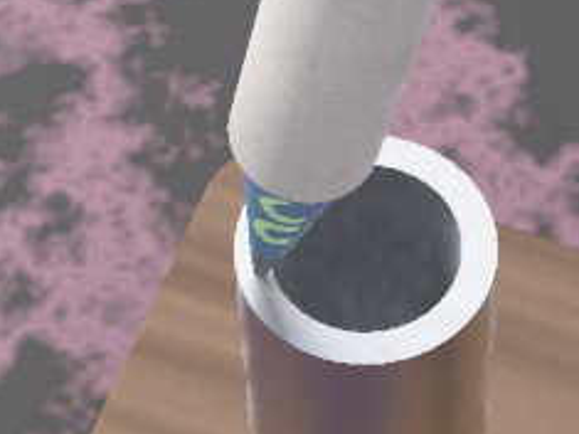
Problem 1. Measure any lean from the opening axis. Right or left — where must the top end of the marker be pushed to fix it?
It must be pushed to the left.
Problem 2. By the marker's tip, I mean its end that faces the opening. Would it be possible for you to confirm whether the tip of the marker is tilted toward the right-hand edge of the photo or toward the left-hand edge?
It is tilted toward the left-hand edge.
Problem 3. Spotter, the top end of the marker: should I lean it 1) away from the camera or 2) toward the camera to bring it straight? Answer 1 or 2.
1
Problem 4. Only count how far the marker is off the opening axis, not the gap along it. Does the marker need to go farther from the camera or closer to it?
Farther from the camera, by 2.1 mm.
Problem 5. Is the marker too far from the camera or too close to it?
Too close to the camera, by 2.1 mm.
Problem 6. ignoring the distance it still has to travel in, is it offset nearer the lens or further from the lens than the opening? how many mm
nearer the lens, 2.1 mm
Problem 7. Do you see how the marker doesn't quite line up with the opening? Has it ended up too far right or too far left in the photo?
It's ended up too far left.
